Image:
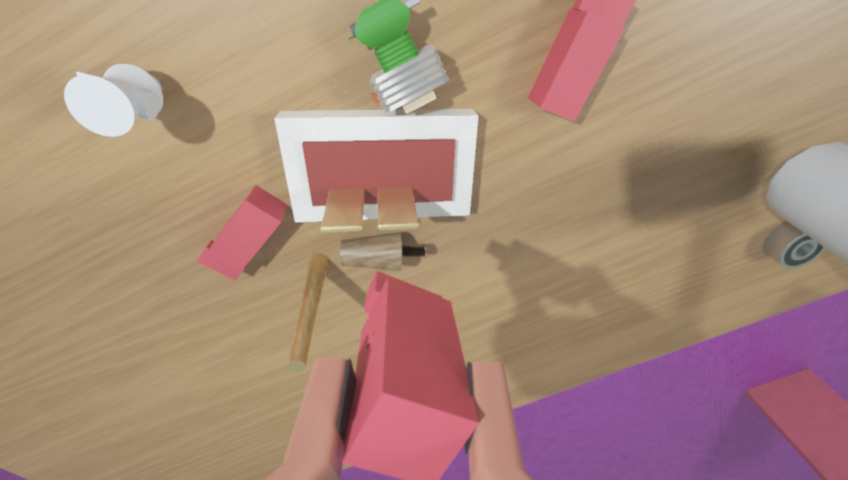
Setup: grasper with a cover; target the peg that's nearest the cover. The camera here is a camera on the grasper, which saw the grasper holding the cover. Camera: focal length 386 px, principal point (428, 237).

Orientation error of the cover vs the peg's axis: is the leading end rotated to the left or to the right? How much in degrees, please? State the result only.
1.8° right
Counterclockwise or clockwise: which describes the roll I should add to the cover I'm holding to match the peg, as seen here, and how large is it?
Counterclockwise, 26.2°.
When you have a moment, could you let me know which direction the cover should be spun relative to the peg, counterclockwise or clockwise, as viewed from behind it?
Counterclockwise
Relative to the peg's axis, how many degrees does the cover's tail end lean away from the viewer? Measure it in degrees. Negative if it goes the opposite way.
-10.3
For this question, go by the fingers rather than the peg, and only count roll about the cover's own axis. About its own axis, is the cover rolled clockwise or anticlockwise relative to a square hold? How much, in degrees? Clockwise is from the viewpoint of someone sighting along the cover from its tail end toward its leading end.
25.0° clockwise
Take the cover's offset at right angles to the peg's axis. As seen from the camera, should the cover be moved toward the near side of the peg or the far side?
far
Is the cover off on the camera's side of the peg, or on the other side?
the camera's side
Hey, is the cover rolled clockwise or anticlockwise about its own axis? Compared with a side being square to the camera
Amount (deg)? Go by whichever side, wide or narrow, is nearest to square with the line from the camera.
26.4° clockwise
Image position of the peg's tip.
(398, 227)
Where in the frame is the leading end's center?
(405, 293)
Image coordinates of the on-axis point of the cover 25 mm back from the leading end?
(406, 328)
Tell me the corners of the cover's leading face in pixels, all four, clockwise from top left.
(376, 270), (442, 296), (432, 314), (366, 290)
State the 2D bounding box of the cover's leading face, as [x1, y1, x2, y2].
[366, 270, 442, 314]
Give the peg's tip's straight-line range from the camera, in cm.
22.6 cm
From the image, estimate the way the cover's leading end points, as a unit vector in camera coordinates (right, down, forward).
[-0.07, -0.39, 0.92]
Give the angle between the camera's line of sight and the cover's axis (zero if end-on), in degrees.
31.1
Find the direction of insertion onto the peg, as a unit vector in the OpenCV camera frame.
[-0.11, -0.54, 0.83]
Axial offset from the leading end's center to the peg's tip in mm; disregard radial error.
67.8 mm
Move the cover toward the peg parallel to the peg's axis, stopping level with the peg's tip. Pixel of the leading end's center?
(398, 214)
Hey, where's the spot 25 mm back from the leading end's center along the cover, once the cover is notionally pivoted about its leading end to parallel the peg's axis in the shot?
(409, 338)
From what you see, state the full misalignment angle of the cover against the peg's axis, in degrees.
10.5
